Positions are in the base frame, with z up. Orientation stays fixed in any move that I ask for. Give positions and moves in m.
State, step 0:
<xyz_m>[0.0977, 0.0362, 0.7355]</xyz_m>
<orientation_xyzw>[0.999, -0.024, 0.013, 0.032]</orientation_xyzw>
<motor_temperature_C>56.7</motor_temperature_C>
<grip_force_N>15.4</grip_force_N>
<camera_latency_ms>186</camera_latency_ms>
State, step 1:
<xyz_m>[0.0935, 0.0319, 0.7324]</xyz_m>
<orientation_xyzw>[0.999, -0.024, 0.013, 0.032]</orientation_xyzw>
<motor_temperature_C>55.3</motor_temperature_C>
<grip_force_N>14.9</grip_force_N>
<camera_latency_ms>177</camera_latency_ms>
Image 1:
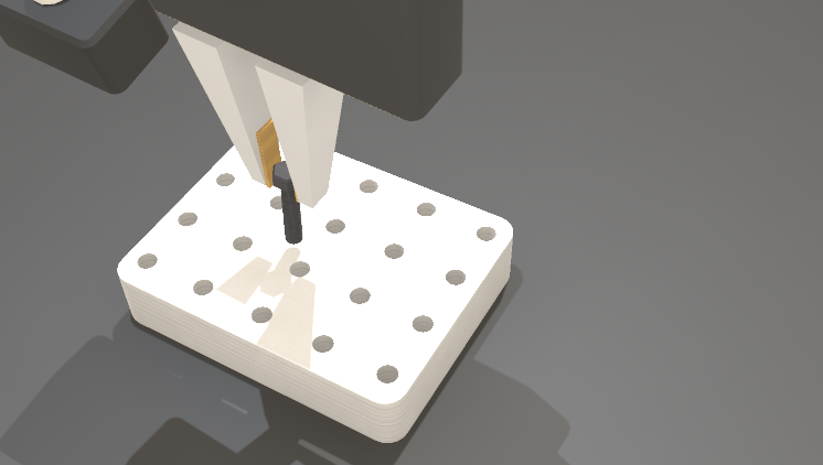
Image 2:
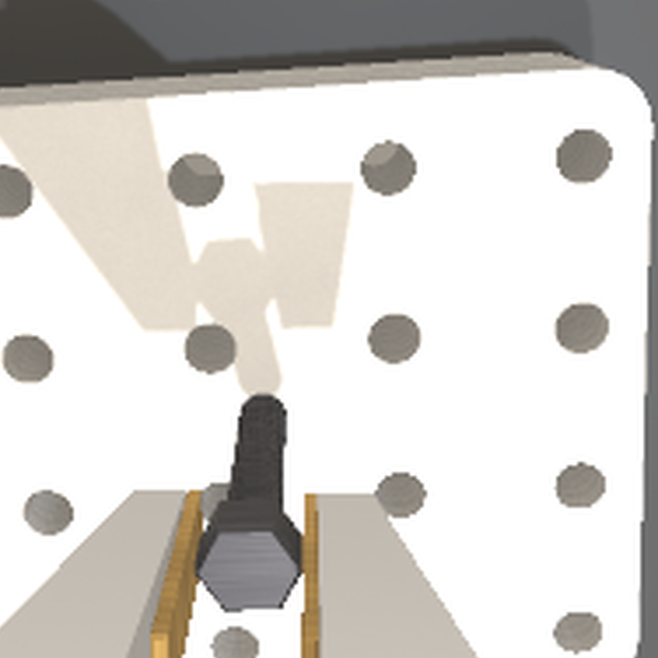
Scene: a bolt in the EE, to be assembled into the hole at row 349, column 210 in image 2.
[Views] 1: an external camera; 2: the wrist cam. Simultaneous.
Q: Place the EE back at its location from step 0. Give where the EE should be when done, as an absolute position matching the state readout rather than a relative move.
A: [0.0977, 0.0362, 0.7355]
